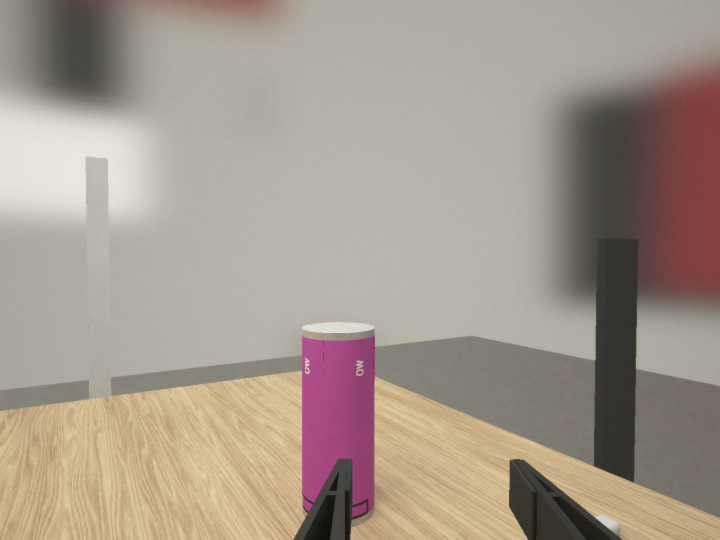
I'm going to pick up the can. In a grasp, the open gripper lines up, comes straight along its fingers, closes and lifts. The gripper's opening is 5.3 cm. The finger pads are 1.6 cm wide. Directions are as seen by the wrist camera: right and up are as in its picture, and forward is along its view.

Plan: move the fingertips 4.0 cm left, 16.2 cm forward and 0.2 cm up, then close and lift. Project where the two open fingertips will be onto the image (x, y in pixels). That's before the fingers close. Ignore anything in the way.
(297, 372) and (374, 372)

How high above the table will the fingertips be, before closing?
10.6 cm

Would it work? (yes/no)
no
